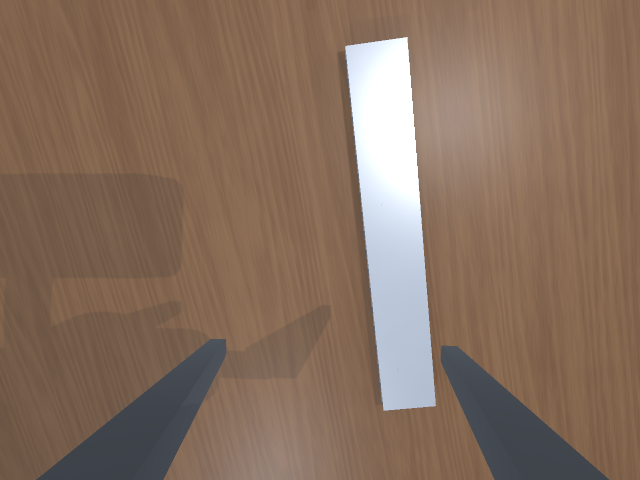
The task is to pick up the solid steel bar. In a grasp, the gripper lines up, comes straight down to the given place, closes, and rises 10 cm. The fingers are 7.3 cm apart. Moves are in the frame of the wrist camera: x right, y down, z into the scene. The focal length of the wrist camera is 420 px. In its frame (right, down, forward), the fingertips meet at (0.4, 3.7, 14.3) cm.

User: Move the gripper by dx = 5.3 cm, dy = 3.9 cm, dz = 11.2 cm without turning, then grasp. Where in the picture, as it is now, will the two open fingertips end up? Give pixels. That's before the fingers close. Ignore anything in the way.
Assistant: (354, 363) and (475, 367)

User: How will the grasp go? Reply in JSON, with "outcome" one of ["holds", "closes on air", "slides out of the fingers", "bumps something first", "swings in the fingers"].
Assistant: {"outcome": "closes on air"}
